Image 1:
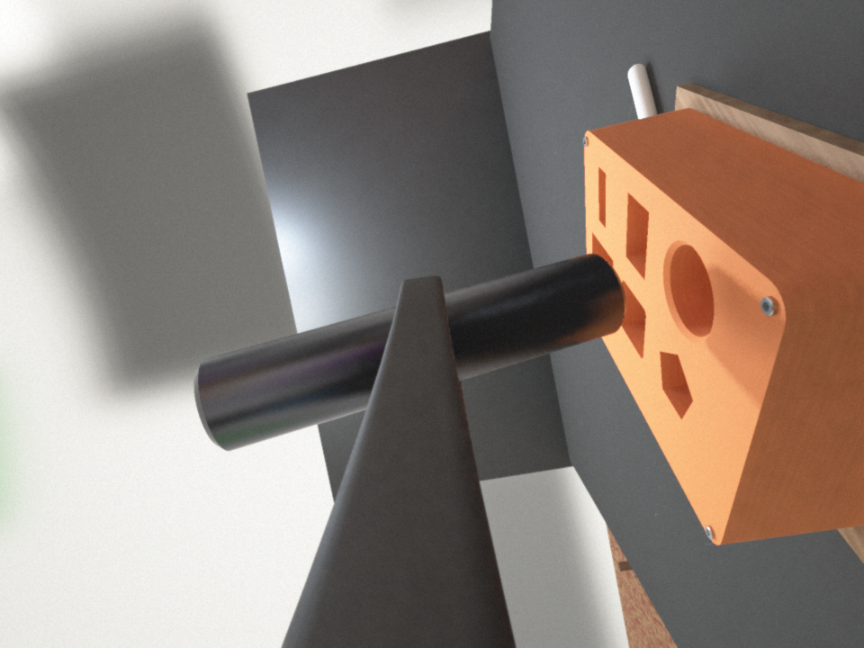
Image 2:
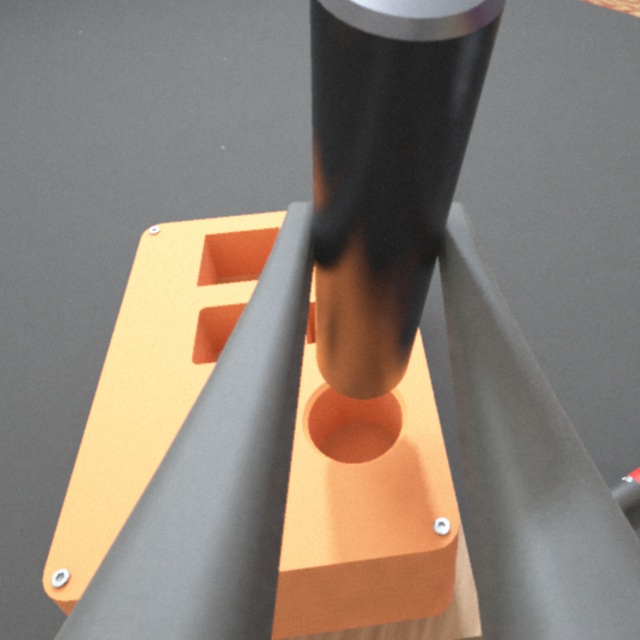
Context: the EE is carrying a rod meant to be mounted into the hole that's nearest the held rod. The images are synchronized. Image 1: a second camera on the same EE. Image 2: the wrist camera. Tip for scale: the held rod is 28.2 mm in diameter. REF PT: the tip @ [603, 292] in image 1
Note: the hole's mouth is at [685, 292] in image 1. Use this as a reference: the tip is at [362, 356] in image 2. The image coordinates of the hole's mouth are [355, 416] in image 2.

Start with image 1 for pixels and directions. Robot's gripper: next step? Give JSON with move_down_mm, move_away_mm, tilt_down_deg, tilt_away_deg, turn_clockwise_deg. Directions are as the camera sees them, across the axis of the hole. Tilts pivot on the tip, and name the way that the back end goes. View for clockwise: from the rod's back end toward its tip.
{"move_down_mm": 5.0, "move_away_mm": 0.3, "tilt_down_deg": -5, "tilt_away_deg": 15, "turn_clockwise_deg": 0}
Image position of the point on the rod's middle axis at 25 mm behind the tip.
[536, 312]
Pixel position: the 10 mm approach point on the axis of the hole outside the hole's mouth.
[655, 297]
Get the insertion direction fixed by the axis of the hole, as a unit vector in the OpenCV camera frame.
[0.98, -0.19, -0.10]
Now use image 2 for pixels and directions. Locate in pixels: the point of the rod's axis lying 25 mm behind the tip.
[367, 317]
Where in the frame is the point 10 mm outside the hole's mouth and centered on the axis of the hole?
[353, 397]
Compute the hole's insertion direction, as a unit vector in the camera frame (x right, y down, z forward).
[0.04, 0.79, 0.61]
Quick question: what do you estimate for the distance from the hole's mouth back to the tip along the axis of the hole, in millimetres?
26.1
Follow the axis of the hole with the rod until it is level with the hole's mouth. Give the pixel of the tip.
[366, 407]
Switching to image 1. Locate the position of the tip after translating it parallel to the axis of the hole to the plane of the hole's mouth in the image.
[683, 277]
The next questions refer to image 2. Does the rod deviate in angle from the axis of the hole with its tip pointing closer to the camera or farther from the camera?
Farther
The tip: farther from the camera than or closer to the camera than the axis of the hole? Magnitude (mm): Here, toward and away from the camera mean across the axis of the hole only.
2.8 mm farther
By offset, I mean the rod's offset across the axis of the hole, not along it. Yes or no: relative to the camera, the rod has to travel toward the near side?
Yes
